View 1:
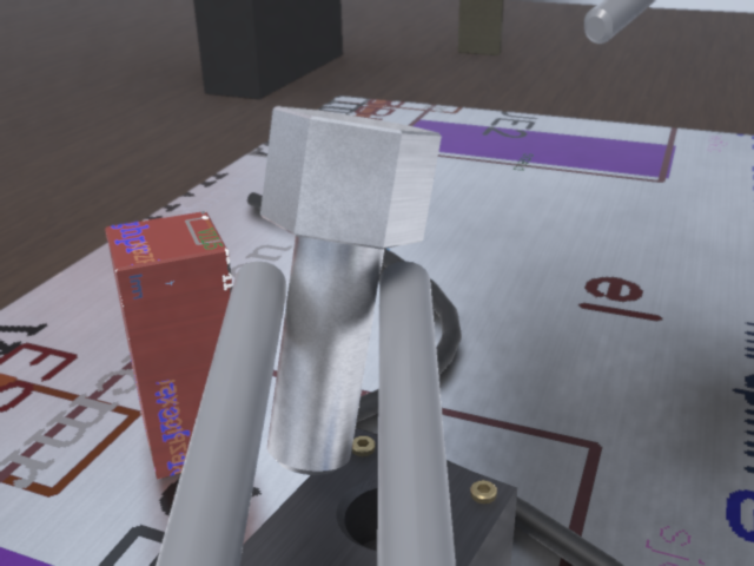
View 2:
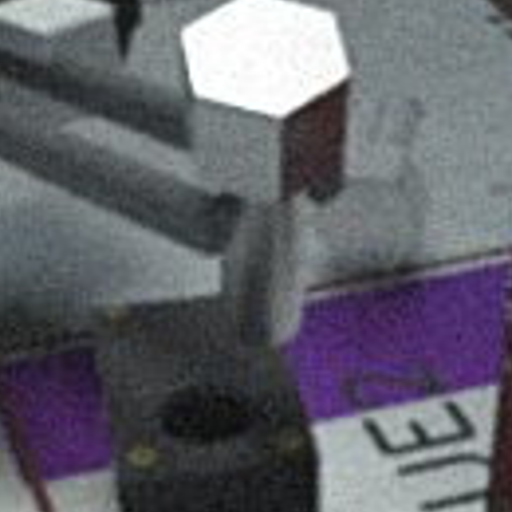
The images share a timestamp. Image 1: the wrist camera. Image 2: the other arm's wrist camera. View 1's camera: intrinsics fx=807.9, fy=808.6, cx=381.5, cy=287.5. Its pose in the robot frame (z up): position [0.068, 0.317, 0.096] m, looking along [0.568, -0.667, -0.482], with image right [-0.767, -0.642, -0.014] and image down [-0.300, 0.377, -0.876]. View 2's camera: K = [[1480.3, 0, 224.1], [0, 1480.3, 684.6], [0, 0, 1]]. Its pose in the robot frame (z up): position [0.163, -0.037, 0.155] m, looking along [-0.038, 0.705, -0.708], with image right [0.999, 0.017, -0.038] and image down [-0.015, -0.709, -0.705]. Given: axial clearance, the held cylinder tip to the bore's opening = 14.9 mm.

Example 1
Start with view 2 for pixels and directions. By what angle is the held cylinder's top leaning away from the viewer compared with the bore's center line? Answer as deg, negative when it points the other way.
-18

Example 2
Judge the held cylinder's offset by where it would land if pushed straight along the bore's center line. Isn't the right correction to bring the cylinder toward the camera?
Yes

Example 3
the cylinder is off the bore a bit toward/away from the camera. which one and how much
away, 10.4 mm

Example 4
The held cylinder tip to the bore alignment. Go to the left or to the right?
left

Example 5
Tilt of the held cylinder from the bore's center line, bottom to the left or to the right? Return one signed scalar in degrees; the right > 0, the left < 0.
-1

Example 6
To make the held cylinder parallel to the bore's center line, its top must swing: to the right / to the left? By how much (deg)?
1° left

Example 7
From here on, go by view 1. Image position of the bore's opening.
(388, 512)

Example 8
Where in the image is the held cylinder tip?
(307, 459)

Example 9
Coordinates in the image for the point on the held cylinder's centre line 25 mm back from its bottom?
(325, 340)

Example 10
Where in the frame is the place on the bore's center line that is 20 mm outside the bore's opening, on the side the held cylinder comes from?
(387, 435)

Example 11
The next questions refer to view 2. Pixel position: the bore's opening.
(206, 413)

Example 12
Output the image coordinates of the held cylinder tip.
(261, 322)

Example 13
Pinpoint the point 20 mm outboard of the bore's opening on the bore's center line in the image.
(202, 330)

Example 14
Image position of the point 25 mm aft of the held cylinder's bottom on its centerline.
(262, 234)

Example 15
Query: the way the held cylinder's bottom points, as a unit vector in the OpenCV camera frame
[0.01, 0.46, 0.89]

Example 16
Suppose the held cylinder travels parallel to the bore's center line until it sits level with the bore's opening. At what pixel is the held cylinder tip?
(262, 383)

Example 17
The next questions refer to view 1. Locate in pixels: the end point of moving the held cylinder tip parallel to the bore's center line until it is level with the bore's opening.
(311, 515)

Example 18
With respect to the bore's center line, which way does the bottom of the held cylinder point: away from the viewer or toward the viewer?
toward

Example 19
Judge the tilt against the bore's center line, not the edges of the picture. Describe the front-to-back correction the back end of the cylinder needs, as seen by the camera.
Leaning toward the camera
